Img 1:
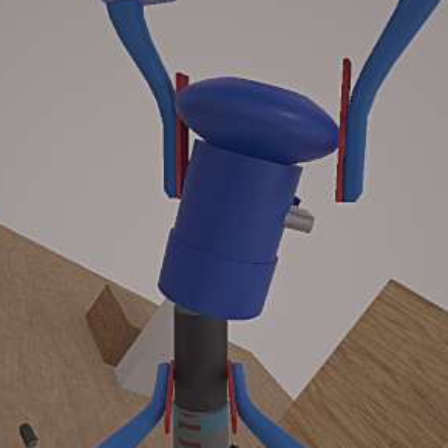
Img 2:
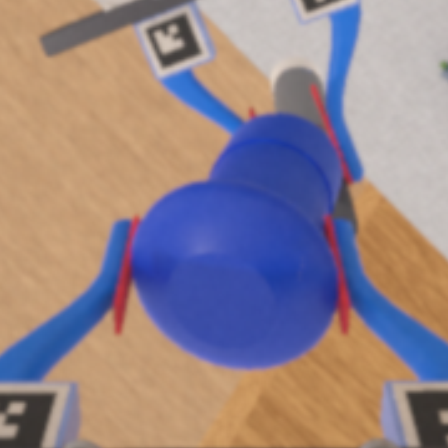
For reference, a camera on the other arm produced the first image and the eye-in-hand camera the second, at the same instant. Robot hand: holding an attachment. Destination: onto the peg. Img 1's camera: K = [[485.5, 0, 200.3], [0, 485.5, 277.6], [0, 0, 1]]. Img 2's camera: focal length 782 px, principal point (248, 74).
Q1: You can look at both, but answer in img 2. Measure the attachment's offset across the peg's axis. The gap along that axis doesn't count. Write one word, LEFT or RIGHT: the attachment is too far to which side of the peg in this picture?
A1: LEFT
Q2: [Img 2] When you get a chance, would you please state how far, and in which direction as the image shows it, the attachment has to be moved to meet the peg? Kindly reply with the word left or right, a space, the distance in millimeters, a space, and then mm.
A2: right 8 mm
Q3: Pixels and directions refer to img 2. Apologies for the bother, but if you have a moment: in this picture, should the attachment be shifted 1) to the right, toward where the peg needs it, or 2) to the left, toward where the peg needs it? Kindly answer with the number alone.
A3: 1
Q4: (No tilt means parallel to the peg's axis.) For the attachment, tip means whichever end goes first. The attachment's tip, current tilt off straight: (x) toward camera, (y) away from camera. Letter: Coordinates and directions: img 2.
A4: y
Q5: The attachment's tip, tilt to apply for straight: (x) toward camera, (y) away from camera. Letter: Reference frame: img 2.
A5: x
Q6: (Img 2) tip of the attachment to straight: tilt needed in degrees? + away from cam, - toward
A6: -3°
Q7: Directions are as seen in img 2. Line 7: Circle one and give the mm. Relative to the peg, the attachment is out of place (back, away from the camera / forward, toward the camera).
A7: Forward, toward the camera, 25 mm
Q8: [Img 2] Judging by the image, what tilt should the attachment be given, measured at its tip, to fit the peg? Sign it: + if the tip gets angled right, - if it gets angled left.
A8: -15°
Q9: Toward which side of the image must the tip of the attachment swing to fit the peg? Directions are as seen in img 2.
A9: Left
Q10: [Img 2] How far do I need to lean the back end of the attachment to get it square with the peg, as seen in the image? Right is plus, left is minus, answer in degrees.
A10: 15°
